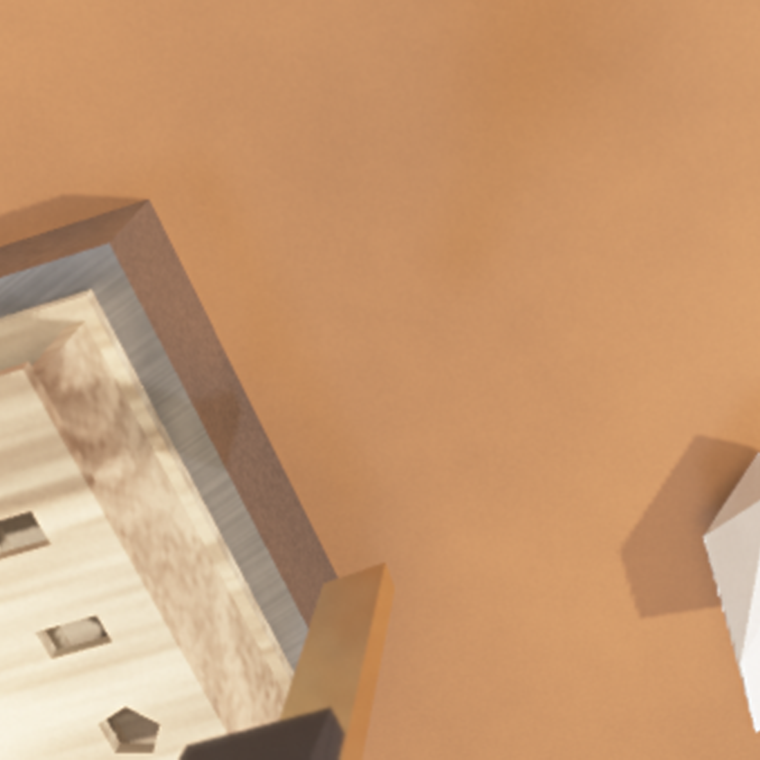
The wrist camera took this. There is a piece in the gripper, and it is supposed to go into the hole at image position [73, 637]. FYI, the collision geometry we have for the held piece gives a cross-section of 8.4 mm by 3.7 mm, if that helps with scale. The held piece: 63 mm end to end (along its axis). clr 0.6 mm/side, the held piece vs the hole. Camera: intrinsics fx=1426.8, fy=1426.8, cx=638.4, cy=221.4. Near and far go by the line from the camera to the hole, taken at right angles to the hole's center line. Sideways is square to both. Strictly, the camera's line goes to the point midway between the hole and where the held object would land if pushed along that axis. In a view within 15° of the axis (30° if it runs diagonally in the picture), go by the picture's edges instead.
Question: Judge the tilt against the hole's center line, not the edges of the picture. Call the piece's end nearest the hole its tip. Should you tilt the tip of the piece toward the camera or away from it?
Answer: toward
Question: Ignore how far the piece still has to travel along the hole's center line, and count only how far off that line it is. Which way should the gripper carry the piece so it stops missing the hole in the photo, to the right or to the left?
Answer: It should carry it to the left.
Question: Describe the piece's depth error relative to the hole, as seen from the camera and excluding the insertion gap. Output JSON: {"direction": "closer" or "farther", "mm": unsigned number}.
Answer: {"direction": "closer", "mm": 31.8}
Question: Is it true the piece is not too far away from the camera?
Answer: Yes
